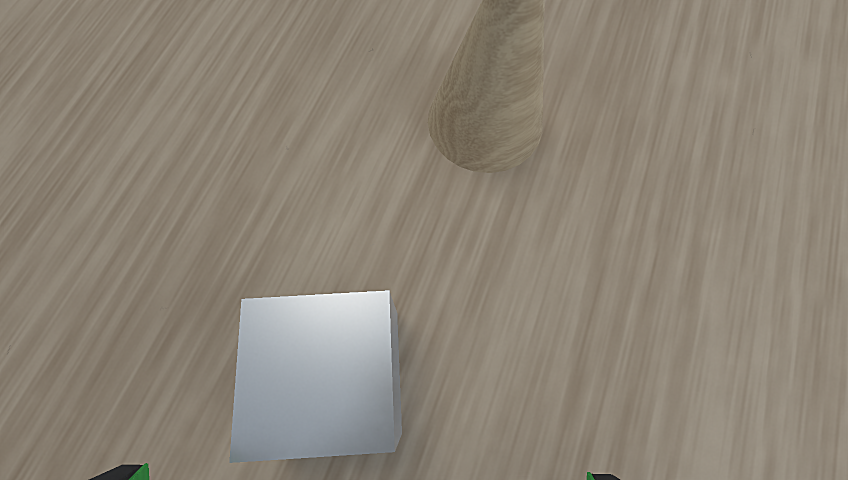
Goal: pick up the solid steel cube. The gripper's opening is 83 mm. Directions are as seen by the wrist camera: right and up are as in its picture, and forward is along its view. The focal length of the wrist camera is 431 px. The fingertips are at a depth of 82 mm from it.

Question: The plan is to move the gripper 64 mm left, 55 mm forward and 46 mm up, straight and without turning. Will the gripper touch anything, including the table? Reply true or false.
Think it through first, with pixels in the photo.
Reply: Path of the gripper's tip: (367, 477) to (186, 238)
Height above the table: 48 mm to 10 mm
After 59 mm, a finger hits the solid steel cube at (388, 328).
Answer: true
